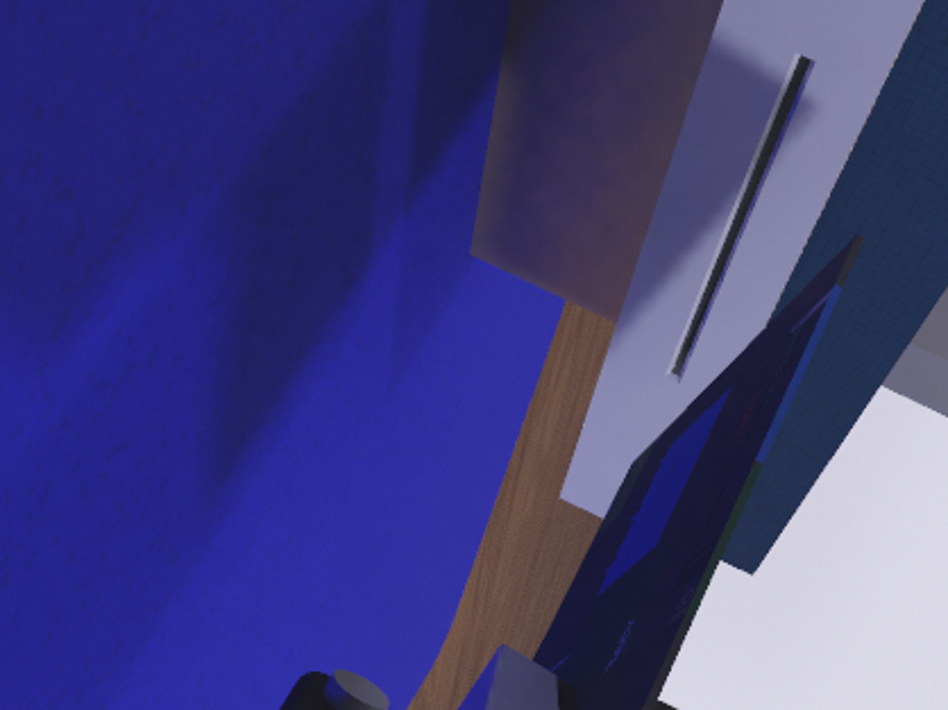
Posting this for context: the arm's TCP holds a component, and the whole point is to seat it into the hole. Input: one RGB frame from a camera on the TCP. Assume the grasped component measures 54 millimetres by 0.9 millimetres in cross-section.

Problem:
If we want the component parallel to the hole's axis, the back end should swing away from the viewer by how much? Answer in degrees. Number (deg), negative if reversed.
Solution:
1
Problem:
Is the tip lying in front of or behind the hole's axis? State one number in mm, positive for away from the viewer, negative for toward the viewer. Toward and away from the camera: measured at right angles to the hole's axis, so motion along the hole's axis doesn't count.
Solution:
4.5
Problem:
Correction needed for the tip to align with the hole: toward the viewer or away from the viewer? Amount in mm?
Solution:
toward, 4.5 mm
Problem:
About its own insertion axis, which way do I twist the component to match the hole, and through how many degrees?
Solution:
Counterclockwise, through 14 degrees.
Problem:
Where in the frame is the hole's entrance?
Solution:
(729,242)
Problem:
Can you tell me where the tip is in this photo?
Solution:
(731,366)
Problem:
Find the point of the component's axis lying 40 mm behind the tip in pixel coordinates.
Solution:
(606,626)
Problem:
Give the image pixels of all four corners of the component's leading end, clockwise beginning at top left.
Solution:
(850,240), (857,245), (641,462), (636,458)
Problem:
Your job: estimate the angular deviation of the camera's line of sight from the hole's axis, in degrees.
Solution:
46°
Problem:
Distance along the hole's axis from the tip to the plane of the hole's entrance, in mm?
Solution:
13.0 mm
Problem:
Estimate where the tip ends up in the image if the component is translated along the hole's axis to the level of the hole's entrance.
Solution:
(767,291)
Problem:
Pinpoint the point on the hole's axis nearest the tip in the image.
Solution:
(691,317)
